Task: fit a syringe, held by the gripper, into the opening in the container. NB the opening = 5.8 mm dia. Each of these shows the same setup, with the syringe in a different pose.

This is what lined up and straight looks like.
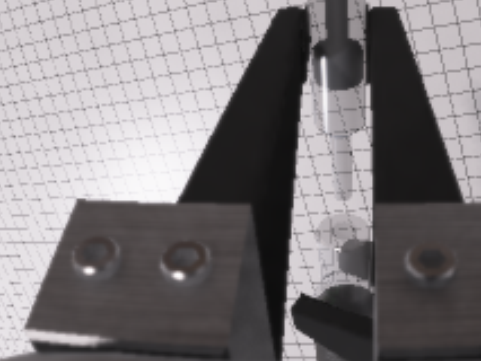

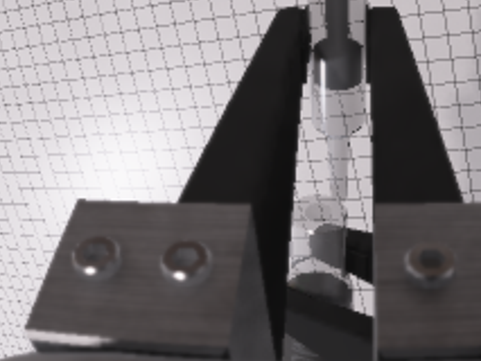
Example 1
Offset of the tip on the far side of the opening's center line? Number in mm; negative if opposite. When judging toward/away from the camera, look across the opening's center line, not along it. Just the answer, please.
+4.7

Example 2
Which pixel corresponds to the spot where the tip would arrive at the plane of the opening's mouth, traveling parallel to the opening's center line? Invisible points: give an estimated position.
[338, 197]

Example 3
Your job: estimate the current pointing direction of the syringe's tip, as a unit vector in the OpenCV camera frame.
[-0.01, 0.87, 0.50]
